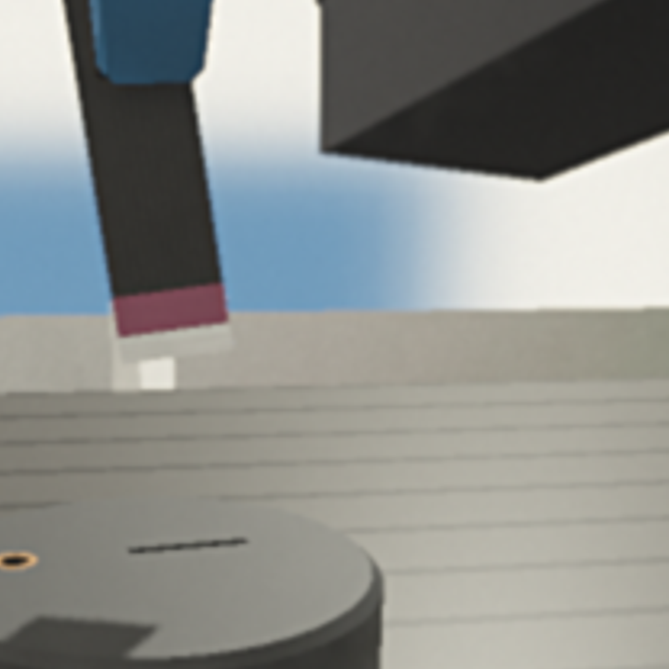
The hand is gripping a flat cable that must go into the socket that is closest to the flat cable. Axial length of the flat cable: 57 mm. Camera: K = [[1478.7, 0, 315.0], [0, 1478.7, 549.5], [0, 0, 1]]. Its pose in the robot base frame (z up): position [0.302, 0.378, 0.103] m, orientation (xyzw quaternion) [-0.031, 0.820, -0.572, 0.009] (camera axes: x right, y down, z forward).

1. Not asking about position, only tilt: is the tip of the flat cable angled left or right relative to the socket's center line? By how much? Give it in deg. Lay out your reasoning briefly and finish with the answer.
Tip at (177, 356)
30 mm back along its center line: (146, 154)
If it were straight, that would be at (175, 153)
The difference has a component of 29.7 px left
At about 6.88 px/mm, that's 29.7 / 6.88 = 4.3 mm
Its top leans asin(4.3 / 30) = 8° that way, so its tip points right
Answer: 8° right

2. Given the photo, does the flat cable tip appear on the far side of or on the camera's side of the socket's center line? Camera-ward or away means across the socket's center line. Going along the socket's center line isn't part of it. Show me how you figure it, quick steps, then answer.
Tip at (177, 356), socket at (188, 545)
Gap along the axis ≈ 27.9 mm
Pushed straight in, it lands at (179, 529)
Its miss has a component of 16.1 px away from the camera
Scale that way ≈ 2.17 px/mm
Offset = 16.1 / 2.17 = 7.4 mm
Answer: Far side

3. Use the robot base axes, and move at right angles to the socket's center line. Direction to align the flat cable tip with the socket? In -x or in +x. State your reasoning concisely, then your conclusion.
Move right ≈ 1.2 mm, along [-0.99, -0.15, 0.00]
Move away from the camera ≈ -7.4 mm, along [0.15, -0.99, 0.00]
x: 1.2 × -0.99 + -7.4 × 0.15 = -2.3 mm
Answer: -x

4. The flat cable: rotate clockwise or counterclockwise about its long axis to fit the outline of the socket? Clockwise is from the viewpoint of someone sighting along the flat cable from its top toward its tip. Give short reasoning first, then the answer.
Across its tip, its midline runs from (123, 364) to (232, 349)
Matched to the socket, that would run from (123, 366) to (230, 347)
So it's rolled about 15° clockwise
Answer: Counterclockwise

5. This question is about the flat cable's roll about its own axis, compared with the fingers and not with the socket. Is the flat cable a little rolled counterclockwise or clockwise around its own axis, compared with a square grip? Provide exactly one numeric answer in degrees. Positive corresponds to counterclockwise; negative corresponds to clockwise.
-14

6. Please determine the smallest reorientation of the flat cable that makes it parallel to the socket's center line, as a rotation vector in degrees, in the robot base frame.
[-5, -9, 0]

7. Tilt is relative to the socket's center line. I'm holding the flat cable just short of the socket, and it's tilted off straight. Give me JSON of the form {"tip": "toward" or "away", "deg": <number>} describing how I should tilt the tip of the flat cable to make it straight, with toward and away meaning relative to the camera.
{"tip": "away", "deg": 6}

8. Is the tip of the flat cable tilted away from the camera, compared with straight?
No

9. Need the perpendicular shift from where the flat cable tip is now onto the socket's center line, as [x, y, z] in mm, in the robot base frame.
[-2.3, 7.2, 0.0]

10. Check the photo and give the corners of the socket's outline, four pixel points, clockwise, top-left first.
(128, 549), (244, 539), (246, 542), (130, 553)

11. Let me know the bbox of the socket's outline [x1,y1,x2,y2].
[128, 539, 246, 553]

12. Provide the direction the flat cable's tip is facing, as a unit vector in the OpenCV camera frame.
[0.13, 0.96, 0.25]
